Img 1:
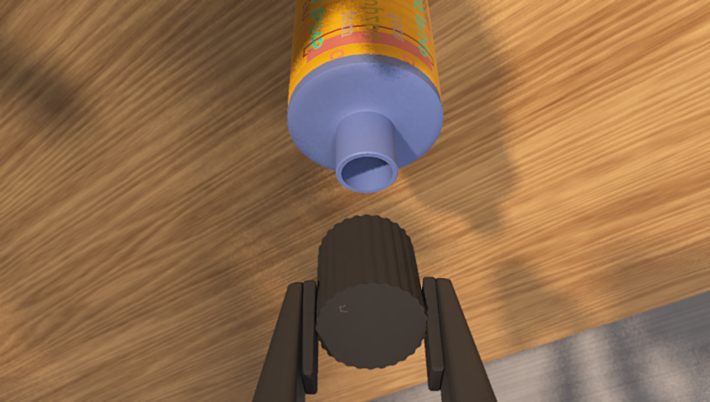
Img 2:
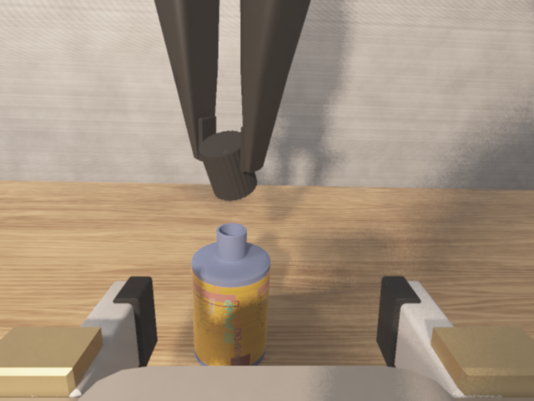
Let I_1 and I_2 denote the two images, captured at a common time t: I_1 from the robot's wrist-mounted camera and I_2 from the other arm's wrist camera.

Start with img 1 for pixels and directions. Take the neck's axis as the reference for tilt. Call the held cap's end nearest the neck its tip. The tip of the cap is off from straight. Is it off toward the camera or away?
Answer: away
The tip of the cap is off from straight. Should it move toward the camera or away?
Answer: toward
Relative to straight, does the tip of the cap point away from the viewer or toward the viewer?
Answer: away
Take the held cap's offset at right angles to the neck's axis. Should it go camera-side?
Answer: Yes.
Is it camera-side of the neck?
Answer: No.
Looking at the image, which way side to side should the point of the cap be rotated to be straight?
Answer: Right
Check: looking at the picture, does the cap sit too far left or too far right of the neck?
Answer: Too far left
